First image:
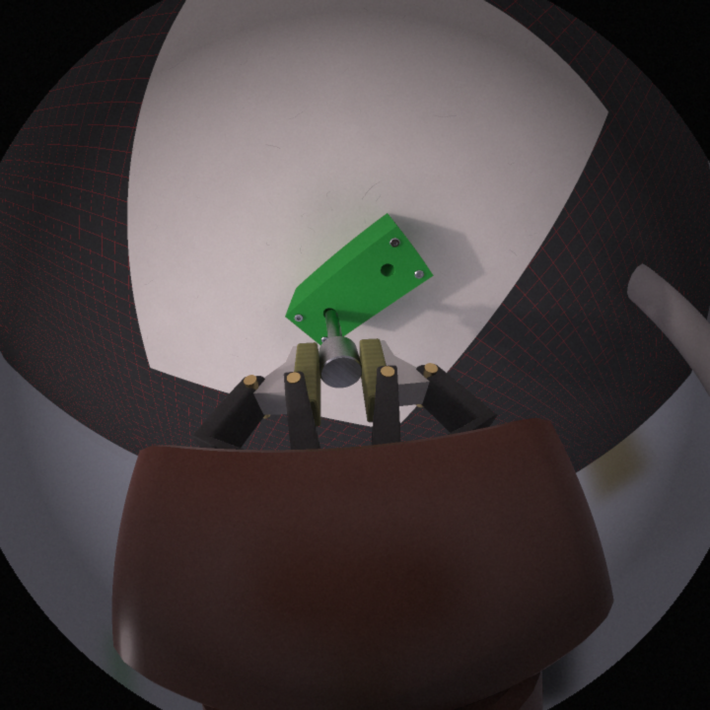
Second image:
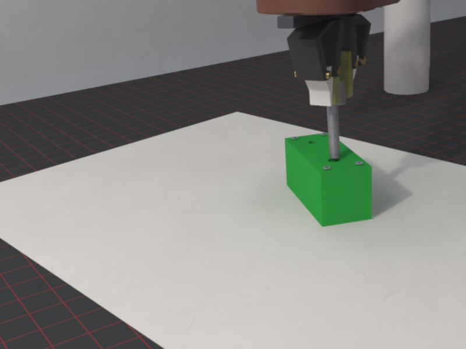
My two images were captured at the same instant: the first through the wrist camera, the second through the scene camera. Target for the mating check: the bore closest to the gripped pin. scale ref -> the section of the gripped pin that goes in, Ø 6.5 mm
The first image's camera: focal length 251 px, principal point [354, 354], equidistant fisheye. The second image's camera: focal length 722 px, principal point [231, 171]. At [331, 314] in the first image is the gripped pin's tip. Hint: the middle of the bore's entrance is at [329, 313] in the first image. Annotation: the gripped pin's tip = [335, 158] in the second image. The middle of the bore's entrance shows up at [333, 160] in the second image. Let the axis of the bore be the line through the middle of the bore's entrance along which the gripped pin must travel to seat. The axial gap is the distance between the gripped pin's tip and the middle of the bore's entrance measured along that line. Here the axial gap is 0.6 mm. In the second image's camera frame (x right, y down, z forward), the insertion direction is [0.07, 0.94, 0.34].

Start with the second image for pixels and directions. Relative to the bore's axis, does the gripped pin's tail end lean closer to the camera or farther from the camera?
Farther
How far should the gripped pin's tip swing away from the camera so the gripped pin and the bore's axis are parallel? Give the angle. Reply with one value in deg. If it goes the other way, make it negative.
10
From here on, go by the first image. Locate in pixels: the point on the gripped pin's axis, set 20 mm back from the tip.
[334, 335]
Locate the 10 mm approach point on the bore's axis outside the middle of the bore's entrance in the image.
[328, 324]
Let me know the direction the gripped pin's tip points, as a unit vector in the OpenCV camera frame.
[-0.16, -0.60, 0.79]
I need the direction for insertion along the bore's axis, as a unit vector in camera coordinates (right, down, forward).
[-0.01, -0.67, 0.74]
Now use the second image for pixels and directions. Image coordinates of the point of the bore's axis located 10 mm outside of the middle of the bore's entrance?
[333, 144]
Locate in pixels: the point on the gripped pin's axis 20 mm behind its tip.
[333, 125]
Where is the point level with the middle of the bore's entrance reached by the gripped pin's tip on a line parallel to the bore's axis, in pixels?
[335, 159]
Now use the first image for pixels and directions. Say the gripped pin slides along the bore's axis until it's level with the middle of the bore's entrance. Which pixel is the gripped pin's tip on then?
[331, 314]
